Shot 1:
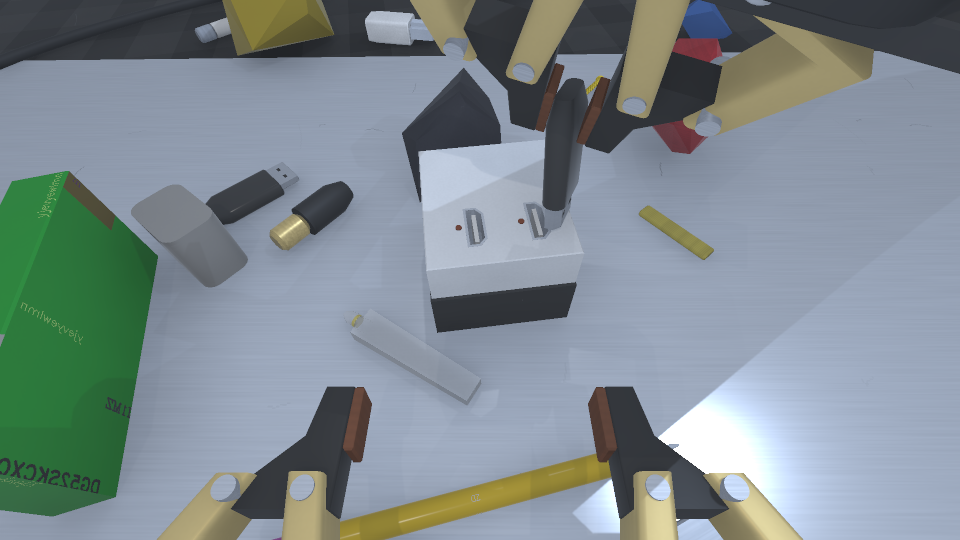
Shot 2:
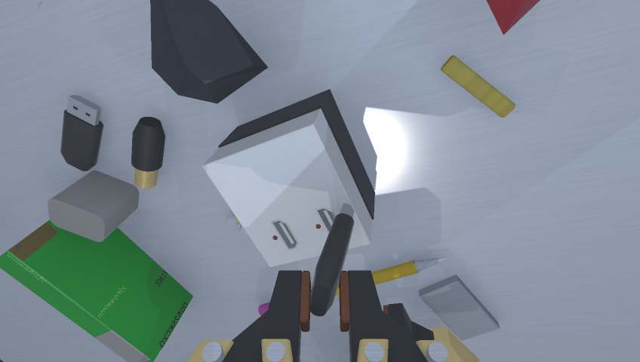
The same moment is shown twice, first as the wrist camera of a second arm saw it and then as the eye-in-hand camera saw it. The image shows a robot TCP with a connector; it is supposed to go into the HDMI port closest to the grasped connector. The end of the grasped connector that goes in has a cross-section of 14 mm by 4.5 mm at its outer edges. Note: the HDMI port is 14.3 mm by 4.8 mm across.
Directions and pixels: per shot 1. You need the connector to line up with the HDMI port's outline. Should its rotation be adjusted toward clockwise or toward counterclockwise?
It should be adjusted toward counterclockwise.

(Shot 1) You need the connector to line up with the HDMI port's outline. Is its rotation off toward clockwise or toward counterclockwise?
It's off toward clockwise.

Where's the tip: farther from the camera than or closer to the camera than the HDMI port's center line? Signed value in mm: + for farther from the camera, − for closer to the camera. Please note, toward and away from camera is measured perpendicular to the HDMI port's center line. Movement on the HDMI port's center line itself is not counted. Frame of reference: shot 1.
2.4

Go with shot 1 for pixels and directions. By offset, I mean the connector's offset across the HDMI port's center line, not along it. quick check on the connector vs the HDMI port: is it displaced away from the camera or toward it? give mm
away from the camera, 2.4 mm

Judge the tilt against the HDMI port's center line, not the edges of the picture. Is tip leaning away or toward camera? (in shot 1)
toward

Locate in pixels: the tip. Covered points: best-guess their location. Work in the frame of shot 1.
(558, 215)

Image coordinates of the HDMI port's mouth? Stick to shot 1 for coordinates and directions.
(537, 219)

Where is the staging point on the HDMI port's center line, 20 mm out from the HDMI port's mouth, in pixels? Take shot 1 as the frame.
(544, 170)

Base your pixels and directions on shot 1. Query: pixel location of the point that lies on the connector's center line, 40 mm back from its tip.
(569, 91)

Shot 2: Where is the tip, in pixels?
(346, 219)

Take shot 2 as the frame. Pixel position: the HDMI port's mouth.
(330, 223)

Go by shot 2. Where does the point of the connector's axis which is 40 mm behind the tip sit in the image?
(319, 299)

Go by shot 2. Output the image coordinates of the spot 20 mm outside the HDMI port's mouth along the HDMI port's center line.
(322, 260)

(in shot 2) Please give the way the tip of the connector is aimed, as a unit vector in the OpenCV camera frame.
[0.23, -0.44, 0.87]

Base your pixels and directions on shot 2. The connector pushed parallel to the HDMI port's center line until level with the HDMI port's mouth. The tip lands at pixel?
(346, 218)

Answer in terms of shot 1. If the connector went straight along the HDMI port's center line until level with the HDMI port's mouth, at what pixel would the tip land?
(558, 217)

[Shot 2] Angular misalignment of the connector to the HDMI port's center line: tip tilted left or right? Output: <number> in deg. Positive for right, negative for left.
5

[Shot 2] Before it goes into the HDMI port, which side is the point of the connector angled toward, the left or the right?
It's angled toward the right.
